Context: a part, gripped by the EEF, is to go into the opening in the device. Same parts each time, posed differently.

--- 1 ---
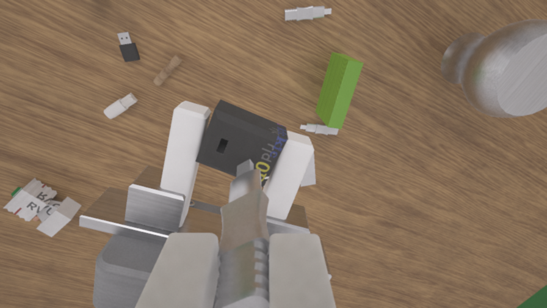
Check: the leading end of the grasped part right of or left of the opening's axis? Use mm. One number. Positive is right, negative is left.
9.9
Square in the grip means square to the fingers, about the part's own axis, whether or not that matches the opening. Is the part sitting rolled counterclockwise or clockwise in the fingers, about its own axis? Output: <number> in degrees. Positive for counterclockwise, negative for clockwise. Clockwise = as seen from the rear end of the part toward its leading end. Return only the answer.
31.3
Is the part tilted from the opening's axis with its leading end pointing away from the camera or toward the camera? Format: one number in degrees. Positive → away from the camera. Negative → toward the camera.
-5.4
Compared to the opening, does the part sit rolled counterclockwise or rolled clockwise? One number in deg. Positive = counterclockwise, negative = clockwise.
-34.8
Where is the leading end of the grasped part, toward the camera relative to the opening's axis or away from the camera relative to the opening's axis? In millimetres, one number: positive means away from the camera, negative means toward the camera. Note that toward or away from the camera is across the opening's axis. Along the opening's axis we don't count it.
3.4
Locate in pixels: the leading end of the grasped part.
(245, 164)
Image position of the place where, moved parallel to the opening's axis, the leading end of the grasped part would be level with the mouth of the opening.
(245, 161)
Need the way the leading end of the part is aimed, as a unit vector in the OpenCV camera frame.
[-0.04, -0.52, 0.85]
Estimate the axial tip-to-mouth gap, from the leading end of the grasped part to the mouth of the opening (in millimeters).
3.0

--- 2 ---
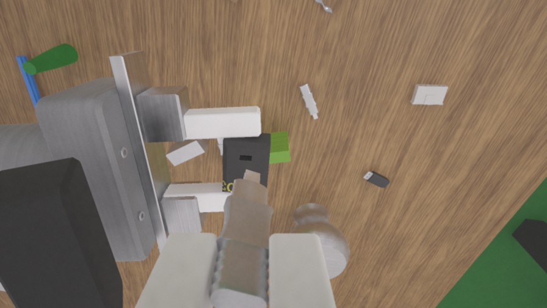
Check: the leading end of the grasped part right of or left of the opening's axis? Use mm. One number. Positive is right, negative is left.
3.7
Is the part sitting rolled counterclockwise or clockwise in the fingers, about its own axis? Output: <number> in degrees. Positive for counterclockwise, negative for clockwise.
-19.1
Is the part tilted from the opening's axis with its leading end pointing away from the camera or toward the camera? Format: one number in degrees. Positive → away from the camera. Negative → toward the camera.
0.0
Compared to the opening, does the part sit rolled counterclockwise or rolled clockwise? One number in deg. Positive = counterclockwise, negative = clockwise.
-14.9
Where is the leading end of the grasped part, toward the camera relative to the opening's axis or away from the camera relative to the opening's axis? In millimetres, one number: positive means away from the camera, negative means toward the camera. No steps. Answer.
-8.1
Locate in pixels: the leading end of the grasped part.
(252, 174)
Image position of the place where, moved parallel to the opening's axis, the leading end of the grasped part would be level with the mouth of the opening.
(255, 143)
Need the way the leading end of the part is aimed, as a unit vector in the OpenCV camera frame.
[0.02, -0.42, 0.91]
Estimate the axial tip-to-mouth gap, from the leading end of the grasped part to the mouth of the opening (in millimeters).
29.3

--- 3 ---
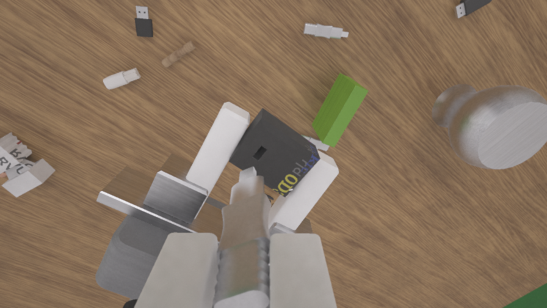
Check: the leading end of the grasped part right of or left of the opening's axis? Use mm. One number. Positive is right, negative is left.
-3.7
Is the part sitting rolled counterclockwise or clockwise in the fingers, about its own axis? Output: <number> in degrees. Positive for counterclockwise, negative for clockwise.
23.9
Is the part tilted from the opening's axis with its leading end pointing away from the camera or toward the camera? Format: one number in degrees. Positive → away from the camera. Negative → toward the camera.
-1.6
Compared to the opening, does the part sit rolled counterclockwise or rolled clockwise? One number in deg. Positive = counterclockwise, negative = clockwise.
-29.8
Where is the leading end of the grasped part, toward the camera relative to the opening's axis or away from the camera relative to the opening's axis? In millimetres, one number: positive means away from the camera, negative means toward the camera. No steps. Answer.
4.7
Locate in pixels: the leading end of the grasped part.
(248, 171)
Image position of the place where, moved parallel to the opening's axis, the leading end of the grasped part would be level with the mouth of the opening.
(249, 163)
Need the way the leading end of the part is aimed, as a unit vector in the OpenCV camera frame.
[-0.02, -0.45, 0.89]
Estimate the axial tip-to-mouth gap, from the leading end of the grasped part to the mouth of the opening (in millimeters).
6.7
